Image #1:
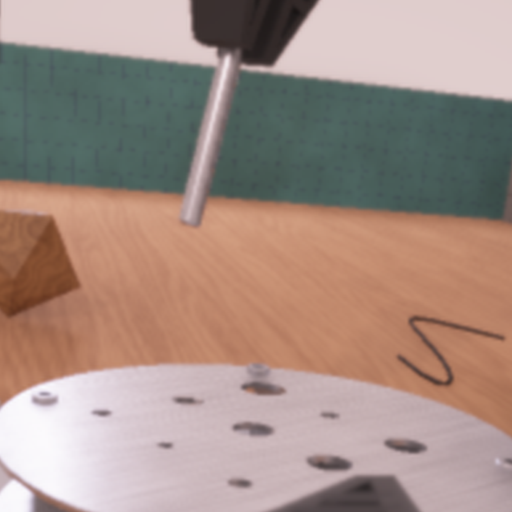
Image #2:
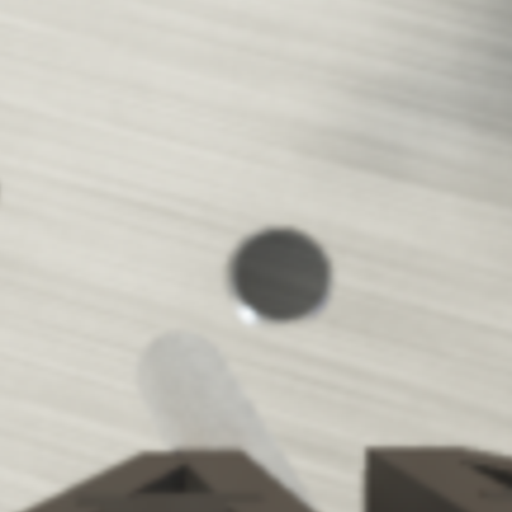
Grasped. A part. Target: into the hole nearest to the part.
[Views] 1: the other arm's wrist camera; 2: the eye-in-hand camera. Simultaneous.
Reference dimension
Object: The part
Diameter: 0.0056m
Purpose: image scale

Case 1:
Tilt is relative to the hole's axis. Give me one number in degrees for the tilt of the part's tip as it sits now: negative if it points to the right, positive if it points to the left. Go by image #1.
+10.6°

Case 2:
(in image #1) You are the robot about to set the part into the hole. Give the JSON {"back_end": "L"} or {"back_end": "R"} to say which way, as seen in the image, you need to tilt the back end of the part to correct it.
{"back_end": "L"}

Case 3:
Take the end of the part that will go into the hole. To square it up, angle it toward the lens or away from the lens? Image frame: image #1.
Away from the lens

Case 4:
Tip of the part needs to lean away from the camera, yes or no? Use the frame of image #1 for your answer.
Yes

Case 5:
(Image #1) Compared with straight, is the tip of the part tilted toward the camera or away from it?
The tip is tilted 14.2° toward the camera.

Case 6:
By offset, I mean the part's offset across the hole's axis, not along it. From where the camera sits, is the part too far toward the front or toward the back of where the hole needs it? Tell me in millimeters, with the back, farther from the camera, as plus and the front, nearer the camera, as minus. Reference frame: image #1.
+1.9 mm

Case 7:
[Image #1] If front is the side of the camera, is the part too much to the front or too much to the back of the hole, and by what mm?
Too much to the back, 1.9 mm.

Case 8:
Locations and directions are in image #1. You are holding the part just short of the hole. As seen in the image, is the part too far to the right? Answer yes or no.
No

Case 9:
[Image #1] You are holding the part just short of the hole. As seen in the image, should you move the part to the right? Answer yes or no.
Yes
